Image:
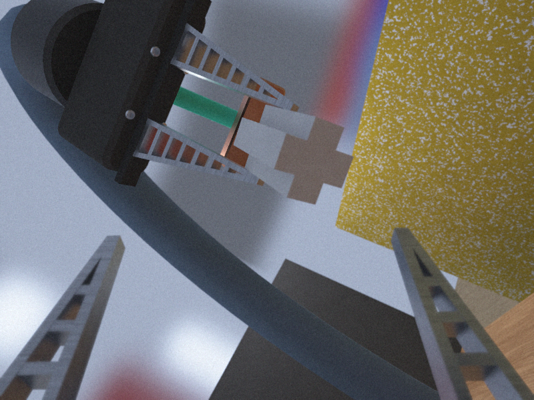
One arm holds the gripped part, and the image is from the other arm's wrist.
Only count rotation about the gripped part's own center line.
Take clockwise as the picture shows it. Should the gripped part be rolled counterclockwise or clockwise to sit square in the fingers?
clockwise
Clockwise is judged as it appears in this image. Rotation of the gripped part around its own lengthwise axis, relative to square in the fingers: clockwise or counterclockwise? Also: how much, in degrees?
6° counterclockwise
